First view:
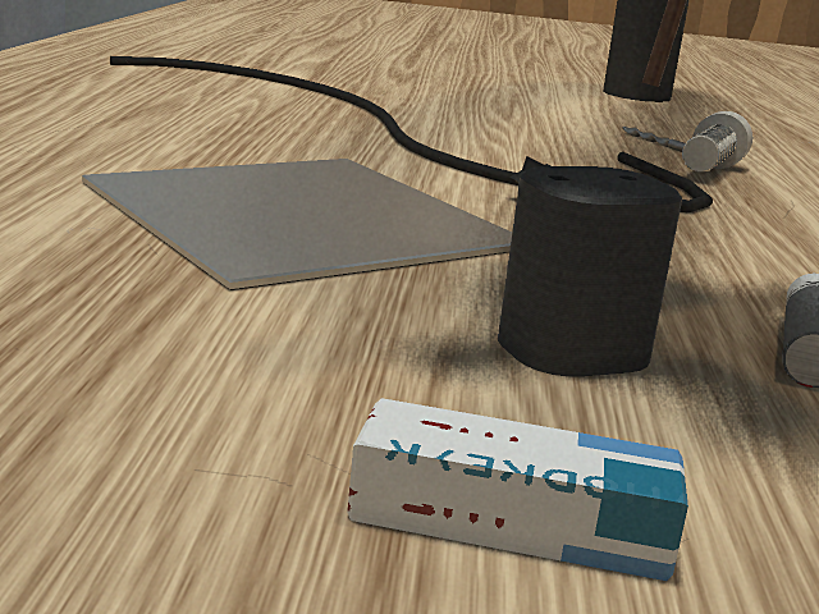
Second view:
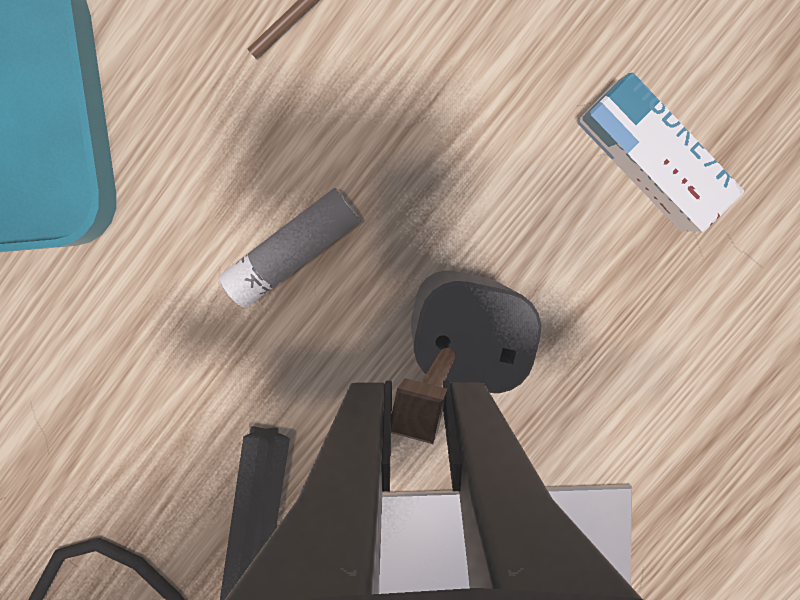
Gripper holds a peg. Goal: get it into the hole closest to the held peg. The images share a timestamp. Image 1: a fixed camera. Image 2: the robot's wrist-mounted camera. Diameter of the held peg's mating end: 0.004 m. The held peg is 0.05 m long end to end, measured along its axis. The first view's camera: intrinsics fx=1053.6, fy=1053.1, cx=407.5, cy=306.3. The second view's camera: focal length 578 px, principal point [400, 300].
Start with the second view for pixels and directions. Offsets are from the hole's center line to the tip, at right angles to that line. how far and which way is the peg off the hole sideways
1 mm left

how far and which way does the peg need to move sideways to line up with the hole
1 mm right

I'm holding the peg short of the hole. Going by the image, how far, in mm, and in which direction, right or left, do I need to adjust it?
1 mm, right

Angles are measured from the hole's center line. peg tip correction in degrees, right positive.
-11

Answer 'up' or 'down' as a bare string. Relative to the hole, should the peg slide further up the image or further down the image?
down

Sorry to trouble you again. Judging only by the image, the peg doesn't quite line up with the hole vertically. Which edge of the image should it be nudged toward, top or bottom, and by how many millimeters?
Bottom, 1 mm
